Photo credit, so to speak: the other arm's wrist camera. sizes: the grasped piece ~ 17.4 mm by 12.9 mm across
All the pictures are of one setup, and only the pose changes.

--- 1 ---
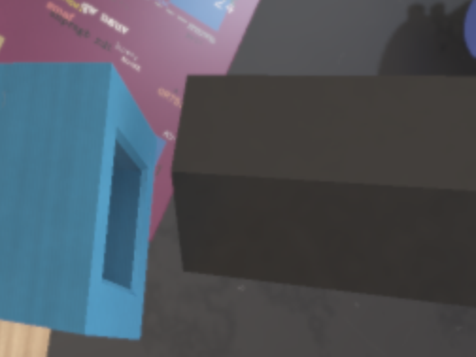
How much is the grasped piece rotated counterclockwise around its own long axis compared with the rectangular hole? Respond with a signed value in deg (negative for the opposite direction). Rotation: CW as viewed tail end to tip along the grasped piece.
-27
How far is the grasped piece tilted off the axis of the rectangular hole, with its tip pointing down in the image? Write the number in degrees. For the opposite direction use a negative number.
0
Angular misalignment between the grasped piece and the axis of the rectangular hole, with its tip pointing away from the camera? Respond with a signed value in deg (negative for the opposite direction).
0
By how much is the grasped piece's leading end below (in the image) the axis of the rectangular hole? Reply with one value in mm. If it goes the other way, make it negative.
-5
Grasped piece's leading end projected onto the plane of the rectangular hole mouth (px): x=133, y=172

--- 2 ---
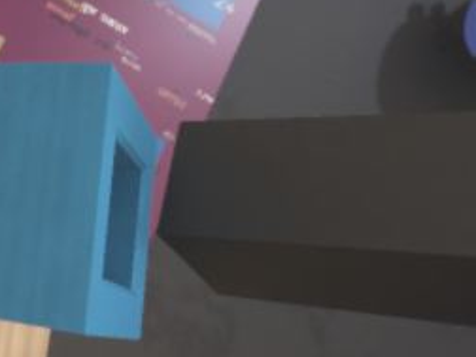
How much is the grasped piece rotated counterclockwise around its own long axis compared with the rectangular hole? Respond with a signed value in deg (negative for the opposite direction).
-14
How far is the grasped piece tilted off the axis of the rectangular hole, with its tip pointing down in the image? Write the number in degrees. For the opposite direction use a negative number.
2
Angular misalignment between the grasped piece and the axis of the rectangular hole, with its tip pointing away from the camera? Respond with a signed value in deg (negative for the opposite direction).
16
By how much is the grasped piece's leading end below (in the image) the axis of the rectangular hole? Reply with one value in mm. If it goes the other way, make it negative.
-1
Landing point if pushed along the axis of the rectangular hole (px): x=138, y=205

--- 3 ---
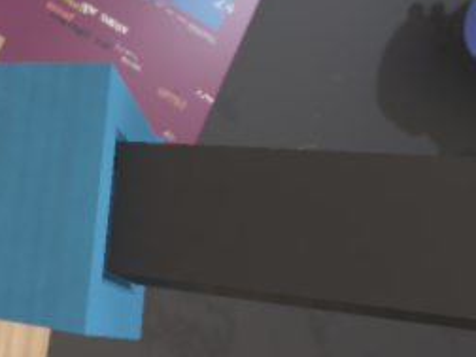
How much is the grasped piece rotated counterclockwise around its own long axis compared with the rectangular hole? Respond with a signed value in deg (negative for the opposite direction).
0
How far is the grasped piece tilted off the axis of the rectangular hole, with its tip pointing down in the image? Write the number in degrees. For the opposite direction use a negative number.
0
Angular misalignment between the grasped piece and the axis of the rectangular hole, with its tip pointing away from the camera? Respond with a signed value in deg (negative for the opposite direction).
0
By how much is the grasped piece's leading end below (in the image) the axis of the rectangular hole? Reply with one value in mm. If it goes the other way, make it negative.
0
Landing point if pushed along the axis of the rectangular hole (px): x=127, y=218

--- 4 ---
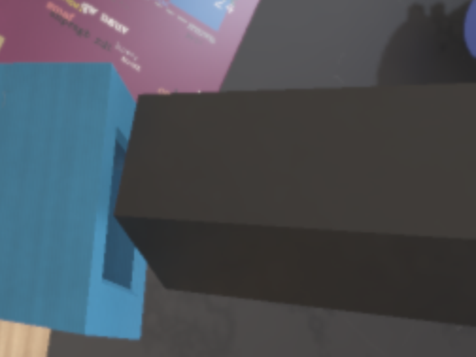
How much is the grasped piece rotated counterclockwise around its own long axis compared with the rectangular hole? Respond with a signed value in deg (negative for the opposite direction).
-17
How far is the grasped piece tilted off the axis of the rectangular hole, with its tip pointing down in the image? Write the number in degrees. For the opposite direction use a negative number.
2
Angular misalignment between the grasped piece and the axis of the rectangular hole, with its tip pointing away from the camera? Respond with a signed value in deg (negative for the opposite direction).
9
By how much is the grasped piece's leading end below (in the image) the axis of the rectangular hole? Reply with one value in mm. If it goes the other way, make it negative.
-3
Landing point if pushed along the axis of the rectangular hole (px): x=120, y=193

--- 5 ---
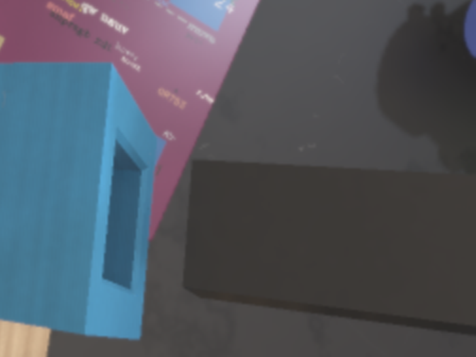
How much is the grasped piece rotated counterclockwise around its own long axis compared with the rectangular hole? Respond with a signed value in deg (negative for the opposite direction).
0
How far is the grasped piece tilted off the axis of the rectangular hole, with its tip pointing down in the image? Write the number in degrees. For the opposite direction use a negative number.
0
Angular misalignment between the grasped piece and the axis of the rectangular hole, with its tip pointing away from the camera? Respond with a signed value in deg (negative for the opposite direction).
0
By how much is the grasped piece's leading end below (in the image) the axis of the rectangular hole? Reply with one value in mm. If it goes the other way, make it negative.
1
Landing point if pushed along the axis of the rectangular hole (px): x=136, y=227

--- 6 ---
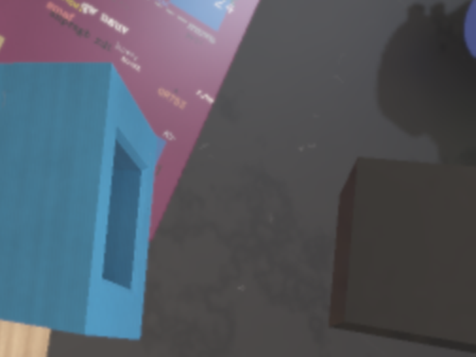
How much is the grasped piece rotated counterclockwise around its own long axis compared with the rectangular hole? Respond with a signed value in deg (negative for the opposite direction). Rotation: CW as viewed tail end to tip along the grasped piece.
0
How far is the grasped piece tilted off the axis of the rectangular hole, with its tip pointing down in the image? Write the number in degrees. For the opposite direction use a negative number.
-2
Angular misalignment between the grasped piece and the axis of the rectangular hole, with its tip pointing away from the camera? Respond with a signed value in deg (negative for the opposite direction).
-1
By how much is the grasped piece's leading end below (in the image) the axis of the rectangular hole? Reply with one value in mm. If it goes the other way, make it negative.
1
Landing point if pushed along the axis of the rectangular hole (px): x=114, y=227

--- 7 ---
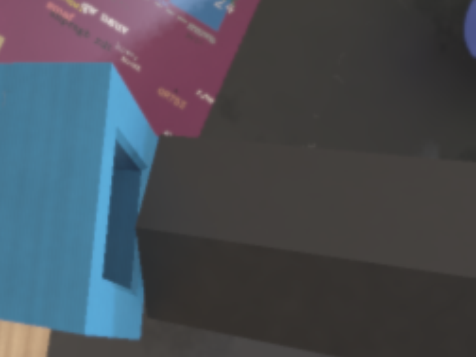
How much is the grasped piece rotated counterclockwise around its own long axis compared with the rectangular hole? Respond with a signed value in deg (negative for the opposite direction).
-29
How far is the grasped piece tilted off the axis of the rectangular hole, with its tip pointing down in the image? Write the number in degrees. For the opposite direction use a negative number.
-3
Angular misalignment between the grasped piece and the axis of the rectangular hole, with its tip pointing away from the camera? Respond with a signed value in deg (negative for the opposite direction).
1
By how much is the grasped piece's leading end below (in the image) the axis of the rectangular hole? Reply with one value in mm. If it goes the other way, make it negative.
1
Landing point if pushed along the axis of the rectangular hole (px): x=136, y=226

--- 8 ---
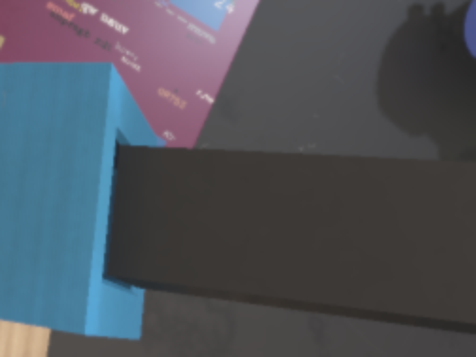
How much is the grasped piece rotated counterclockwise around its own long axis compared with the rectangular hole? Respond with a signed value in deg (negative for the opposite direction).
0
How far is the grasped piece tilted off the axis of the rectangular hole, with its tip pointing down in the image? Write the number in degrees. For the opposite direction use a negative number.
0
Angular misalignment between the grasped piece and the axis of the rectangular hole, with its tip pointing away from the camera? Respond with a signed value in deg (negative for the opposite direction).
0
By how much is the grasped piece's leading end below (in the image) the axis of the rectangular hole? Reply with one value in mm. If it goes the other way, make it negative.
0
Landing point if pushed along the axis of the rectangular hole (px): x=127, y=221
